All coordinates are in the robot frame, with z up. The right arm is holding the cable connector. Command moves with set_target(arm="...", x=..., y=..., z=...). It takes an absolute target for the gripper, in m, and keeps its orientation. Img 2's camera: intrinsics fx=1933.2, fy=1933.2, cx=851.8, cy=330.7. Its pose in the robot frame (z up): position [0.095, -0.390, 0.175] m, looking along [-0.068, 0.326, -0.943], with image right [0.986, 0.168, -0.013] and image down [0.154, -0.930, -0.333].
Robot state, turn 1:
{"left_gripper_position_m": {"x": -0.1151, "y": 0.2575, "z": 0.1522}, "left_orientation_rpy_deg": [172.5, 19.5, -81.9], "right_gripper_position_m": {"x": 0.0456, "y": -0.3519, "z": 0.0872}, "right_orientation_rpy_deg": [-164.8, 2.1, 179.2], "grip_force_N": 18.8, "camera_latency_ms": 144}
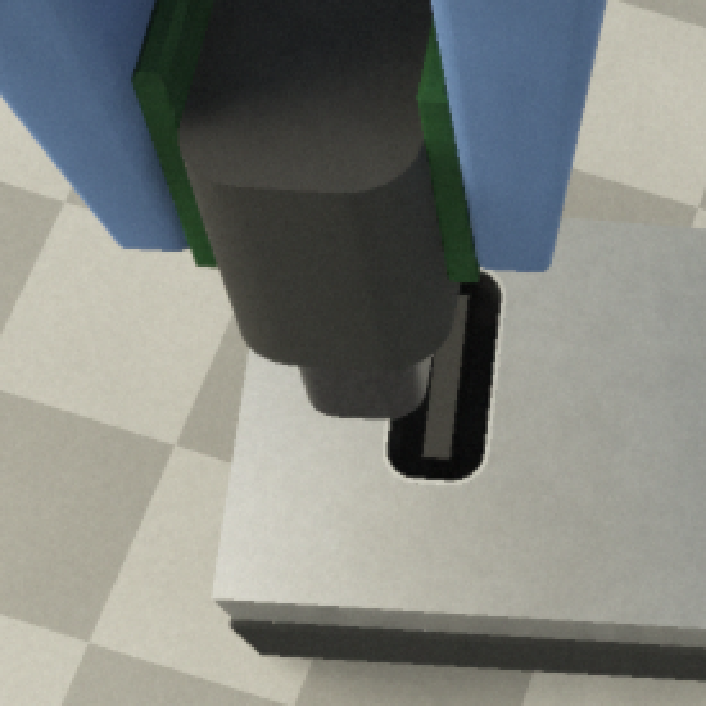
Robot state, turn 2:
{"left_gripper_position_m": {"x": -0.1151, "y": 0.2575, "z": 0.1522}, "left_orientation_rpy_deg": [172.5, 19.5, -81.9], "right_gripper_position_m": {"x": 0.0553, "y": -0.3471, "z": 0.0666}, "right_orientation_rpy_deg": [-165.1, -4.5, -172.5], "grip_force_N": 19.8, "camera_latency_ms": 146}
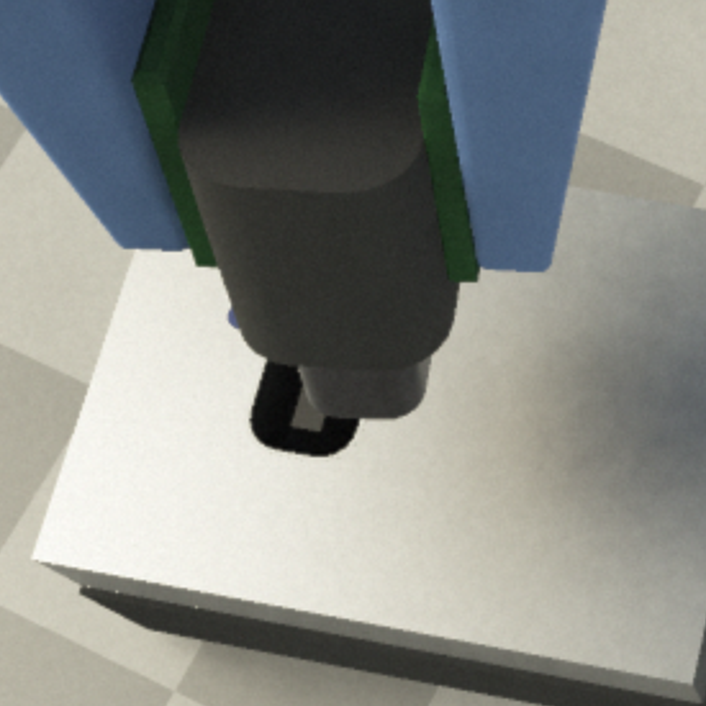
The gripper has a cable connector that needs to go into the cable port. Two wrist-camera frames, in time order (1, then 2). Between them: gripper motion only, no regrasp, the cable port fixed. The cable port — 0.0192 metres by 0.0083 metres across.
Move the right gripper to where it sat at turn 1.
set_target(arm="right", x=0.0456, y=-0.3519, z=0.0872)

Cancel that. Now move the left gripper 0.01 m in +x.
set_target(arm="left", x=-0.1051, y=0.2575, z=0.1522)
